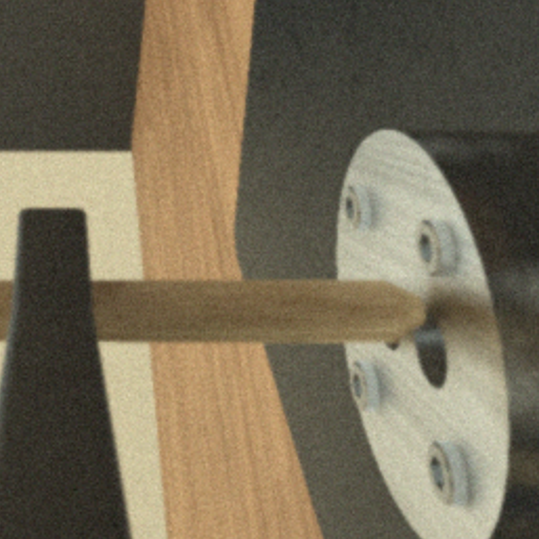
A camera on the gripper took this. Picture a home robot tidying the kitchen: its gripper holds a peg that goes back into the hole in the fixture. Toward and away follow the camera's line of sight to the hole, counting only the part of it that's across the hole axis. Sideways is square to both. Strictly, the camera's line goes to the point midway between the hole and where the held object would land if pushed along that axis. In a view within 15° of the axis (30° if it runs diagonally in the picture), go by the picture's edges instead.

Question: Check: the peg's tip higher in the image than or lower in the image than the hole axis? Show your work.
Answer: Tip at x=419, y=309, hole at x=429, y=348
Gap along the axis ≈ 1.3 mm
Pushed straight in, it lands at x=429, y=309
Its miss has a component of 39.0 px up in the image
Scale that way ≈ 8.63 px/mm
Offset = 39.0 / 8.63 = 4.5 mm
Answer: Higher

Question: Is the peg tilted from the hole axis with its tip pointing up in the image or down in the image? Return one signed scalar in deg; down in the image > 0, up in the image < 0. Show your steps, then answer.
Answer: Tip at x=419, y=309
30 mm back along its center line: x=187, y=310
If it were straight, that would be at x=187, y=309
The difference has a component of 0.4 px down in the image
At about 8.45 px/mm, that's 0.4 / 8.45 = 0.0 mm
Its rear end leans asin(0.0 / 30) = 0° that way
Answer: 0

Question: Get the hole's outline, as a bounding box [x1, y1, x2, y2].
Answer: [413, 308, 447, 389]

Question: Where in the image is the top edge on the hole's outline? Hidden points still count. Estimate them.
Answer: x=423, y=308

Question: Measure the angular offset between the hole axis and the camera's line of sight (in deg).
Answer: 67°

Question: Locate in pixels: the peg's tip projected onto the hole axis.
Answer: x=419, y=348
